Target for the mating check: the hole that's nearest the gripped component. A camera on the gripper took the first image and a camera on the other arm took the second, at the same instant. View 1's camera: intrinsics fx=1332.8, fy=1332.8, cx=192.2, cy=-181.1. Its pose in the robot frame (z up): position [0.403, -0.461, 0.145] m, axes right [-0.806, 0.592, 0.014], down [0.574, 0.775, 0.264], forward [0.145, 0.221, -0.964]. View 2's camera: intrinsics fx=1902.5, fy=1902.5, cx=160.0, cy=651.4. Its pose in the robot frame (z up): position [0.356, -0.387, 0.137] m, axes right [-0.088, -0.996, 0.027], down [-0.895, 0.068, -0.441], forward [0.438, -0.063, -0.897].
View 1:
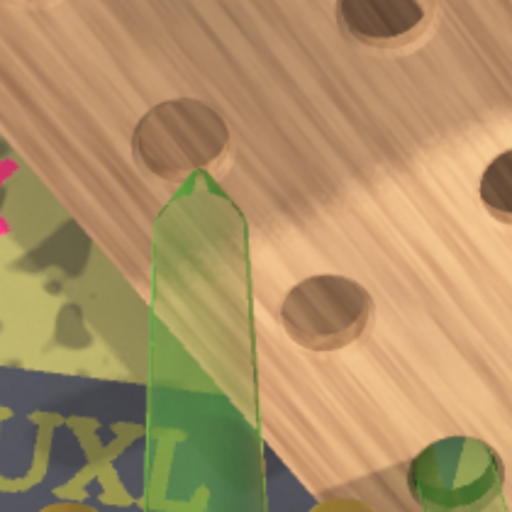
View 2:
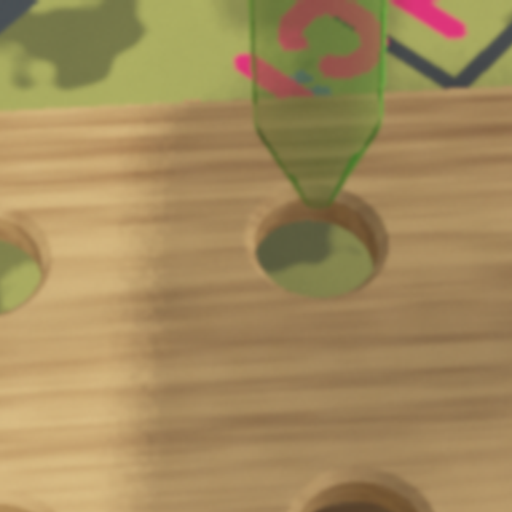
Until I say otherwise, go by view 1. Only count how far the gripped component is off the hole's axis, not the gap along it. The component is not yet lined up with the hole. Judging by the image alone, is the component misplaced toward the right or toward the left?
Toward the right

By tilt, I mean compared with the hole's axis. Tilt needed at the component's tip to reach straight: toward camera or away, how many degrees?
Away, 7°
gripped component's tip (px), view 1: [199, 178]
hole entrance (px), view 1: [184, 146]
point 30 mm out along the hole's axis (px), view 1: [187, 347]
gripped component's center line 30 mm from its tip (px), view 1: [204, 443]
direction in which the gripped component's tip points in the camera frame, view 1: [-0.01, -0.38, 0.93]
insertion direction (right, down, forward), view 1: [-0.01, -0.26, 0.96]
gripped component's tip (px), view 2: [318, 198]
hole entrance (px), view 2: [317, 240]
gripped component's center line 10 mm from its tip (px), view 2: [317, 85]
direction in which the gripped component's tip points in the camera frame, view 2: [0.07, 0.50, 0.86]
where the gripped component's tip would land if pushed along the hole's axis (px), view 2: [309, 255]
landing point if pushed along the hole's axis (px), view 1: [198, 144]
